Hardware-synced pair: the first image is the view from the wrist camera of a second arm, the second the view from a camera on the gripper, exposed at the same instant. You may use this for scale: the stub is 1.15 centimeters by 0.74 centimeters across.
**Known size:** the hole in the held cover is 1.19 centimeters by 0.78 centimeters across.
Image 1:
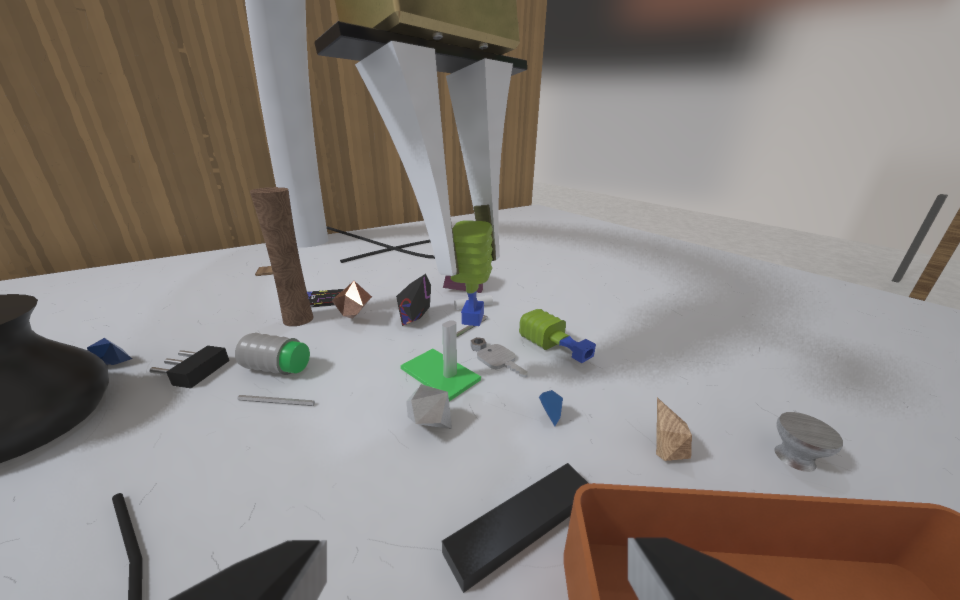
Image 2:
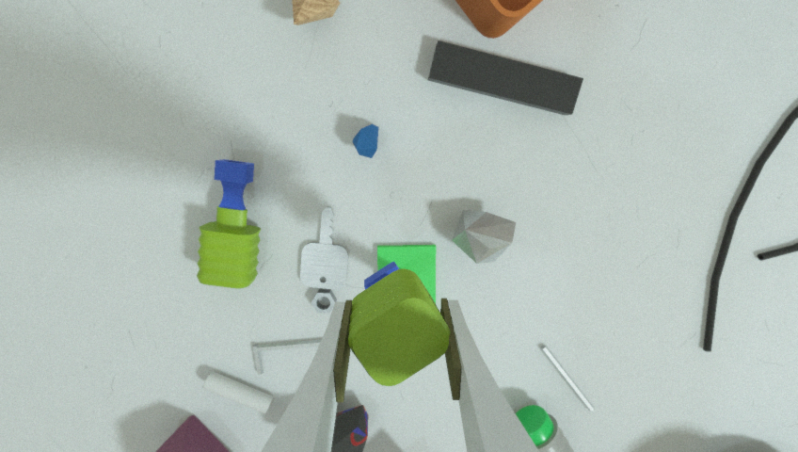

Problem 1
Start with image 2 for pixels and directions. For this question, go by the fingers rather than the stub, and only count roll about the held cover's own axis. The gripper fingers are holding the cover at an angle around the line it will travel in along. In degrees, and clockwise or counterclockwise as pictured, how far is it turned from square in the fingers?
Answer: 31 degrees, counterclockwise

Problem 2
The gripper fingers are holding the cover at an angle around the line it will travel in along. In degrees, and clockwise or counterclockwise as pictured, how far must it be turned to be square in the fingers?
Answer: 31 degrees, clockwise

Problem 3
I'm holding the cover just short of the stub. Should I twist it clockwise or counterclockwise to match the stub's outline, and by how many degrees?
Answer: Clockwise, 31 degrees.

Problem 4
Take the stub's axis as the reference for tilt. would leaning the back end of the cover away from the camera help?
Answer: yes

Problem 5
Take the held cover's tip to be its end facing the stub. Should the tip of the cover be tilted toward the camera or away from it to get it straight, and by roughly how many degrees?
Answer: Toward the camera, 3°

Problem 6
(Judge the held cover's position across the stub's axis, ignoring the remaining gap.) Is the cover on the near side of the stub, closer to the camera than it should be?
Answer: Yes

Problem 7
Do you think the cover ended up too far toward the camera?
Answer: Yes

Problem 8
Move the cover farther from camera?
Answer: Yes

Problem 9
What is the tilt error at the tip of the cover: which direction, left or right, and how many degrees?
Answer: Left, 5°

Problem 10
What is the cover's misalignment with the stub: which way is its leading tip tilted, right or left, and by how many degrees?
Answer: Left, 5 degrees

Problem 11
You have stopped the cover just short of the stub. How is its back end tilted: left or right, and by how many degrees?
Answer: Right, 5°

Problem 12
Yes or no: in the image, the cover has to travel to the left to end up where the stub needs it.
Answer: No

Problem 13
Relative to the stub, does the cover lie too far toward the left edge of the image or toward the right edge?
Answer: It lies too far toward the left edge.
